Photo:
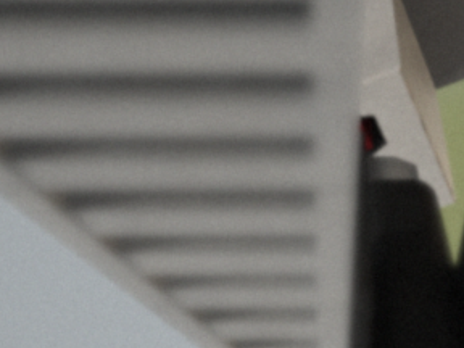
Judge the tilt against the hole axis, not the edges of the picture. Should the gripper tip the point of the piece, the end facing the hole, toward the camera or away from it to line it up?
Toward the camera
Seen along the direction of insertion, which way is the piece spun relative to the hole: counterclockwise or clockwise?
It's spun clockwise.
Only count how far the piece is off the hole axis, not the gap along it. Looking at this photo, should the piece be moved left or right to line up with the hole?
It should be moved left.
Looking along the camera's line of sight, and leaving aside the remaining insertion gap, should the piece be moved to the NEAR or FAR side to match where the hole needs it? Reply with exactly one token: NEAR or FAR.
FAR
